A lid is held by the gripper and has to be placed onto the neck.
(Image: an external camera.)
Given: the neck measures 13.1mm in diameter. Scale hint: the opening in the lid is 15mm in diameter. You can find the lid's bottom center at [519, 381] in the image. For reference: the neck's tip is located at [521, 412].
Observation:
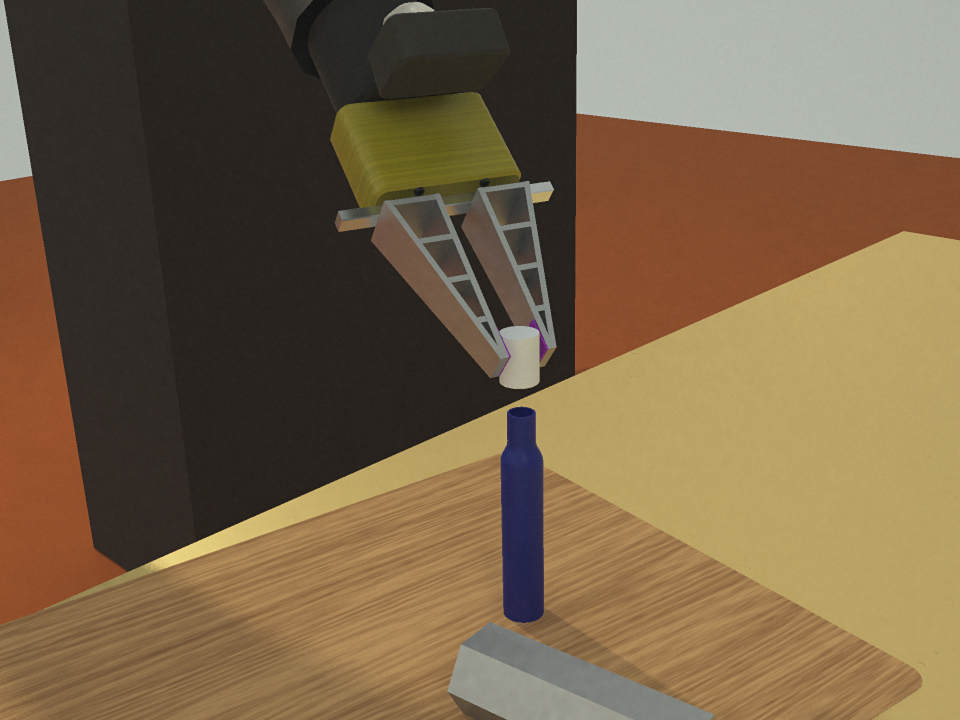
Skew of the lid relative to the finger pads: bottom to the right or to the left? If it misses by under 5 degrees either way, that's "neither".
neither

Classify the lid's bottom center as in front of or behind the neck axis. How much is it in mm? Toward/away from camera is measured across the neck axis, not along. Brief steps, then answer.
Bottom at [519, 381], neck at [521, 412]
Gap along the axis ≈ 16.1 mm
Pushed straight on, it lands at [519, 415]
Its miss has a component of 2.8 px toward the viewer
Scale that way ≈ 0.89 px/mm
Offset = 2.8 / 0.89 = 3.1 mm
So: in front, 3.1 mm

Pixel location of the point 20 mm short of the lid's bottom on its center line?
[519, 339]

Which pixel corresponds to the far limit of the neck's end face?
[521, 406]

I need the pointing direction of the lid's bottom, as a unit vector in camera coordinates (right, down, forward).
[0.02, 0.93, 0.36]
